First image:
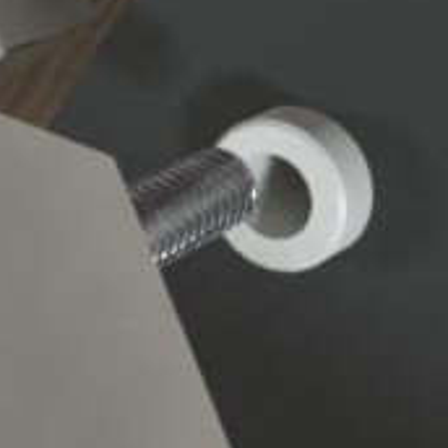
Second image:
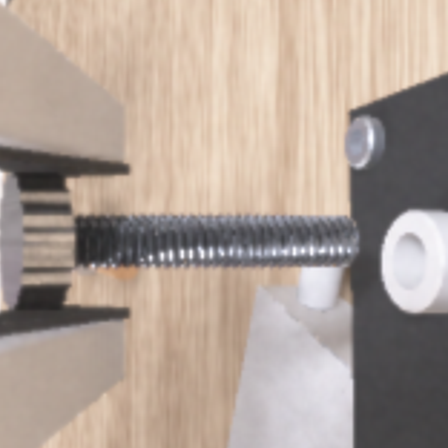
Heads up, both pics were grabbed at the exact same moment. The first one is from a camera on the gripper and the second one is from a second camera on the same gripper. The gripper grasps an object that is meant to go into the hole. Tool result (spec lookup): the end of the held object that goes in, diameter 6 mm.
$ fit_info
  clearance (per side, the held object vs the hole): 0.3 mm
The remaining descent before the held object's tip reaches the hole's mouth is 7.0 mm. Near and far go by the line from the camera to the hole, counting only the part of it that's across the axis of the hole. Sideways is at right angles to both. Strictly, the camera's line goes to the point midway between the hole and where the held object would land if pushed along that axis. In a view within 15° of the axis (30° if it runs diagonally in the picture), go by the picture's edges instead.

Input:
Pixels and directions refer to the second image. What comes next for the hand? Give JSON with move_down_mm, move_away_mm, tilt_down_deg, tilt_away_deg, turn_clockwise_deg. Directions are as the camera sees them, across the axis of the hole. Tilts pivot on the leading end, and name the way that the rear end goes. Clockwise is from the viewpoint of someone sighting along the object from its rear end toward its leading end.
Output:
{"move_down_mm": 2.1, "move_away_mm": -1.7, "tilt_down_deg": -2, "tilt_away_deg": 0, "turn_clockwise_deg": 0}
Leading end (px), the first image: (222, 186)
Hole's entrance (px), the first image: (271, 196)
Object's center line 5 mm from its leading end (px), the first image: (183, 205)
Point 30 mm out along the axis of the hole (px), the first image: (30, 318)
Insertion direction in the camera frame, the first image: [0.66, -0.18, 0.73]
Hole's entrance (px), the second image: (408, 261)
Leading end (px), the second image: (346, 241)
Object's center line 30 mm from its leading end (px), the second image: (91, 241)
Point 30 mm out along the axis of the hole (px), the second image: (158, 254)
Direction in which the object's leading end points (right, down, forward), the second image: [0.97, 0.00, 0.25]
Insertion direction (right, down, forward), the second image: [0.97, 0.03, 0.24]
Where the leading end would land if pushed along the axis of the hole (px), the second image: (400, 242)
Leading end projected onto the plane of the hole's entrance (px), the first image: (272, 162)
